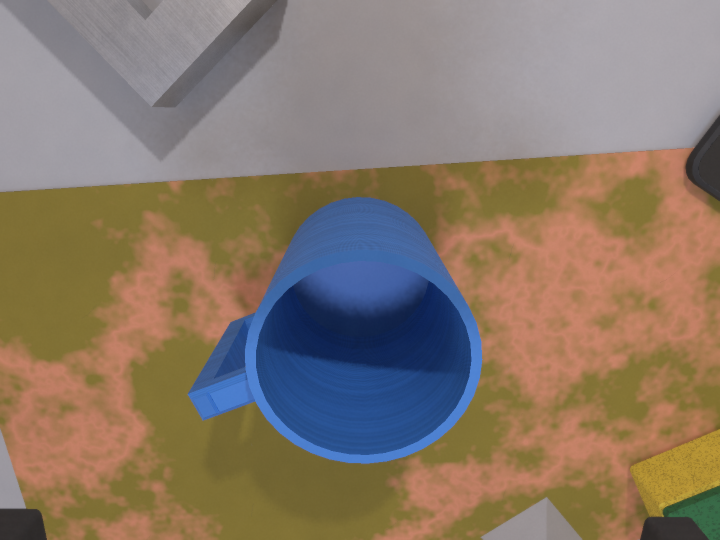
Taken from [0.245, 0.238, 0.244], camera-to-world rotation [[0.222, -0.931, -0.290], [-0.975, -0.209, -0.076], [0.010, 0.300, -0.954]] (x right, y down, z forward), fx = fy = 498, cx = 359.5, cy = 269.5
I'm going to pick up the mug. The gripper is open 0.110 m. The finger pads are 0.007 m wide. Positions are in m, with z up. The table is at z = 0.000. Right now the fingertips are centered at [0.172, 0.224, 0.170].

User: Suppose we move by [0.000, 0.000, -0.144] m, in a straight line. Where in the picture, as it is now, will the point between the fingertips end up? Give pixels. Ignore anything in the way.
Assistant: [351, 282]

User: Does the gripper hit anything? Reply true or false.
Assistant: true

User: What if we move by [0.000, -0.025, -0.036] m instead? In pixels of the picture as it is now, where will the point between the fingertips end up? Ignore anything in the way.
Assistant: [443, 437]
